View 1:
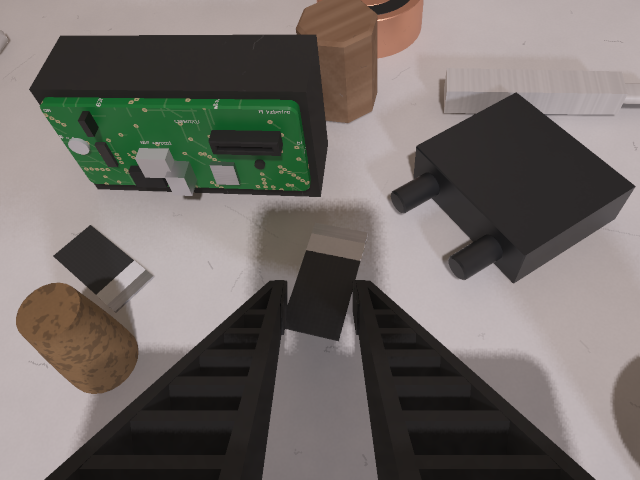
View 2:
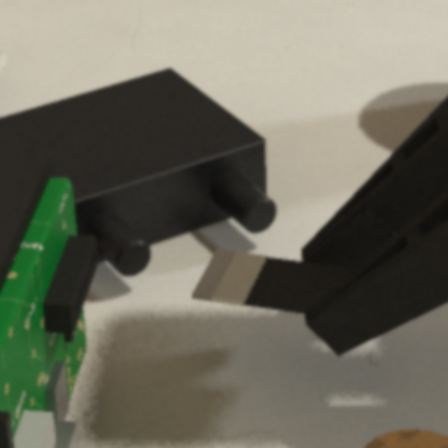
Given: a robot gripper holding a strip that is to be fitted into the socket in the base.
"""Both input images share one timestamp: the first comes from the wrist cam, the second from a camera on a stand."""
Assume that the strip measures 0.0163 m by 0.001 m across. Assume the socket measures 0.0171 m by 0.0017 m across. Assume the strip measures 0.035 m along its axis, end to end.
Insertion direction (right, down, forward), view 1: [0.11, -0.84, 0.54]
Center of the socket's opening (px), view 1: (244, 149)
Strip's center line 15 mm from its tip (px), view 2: (282, 284)
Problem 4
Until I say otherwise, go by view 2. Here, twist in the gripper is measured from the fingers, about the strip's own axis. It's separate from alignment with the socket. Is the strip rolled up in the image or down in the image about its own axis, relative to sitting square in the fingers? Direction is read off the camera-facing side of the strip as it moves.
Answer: Down
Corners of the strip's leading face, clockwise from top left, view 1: (315, 222), (368, 232), (368, 234), (315, 224)
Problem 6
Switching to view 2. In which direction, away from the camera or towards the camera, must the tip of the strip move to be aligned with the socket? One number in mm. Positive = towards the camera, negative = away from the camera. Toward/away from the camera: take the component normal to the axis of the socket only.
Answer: 33.8
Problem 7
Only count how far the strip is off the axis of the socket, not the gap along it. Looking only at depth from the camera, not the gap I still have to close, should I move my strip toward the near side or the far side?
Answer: Toward the near side.
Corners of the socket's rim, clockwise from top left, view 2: (95, 252), (96, 260), (76, 317), (75, 308)
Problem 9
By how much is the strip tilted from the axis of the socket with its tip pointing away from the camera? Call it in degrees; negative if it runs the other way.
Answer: 8
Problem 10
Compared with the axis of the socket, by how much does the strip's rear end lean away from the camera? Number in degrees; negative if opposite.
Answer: -8
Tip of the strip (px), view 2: (204, 273)
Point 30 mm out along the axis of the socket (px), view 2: (263, 292)
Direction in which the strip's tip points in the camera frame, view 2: [-0.94, -0.11, 0.33]
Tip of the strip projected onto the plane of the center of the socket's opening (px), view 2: (123, 269)
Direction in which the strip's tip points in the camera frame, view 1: [0.27, -0.82, 0.51]
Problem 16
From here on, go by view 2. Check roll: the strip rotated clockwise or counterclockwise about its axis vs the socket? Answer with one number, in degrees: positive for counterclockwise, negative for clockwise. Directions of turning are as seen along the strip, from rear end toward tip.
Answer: -1
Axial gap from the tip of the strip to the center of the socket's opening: 15.6 mm
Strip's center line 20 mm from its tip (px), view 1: (323, 285)
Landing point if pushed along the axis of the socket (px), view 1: (345, 187)
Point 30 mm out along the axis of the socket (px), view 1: (223, 233)
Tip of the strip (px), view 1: (341, 228)
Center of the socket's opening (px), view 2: (86, 283)
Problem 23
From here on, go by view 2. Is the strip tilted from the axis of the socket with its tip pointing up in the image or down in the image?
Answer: Up
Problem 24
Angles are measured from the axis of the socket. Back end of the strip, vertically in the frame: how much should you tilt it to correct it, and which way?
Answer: 5°, up
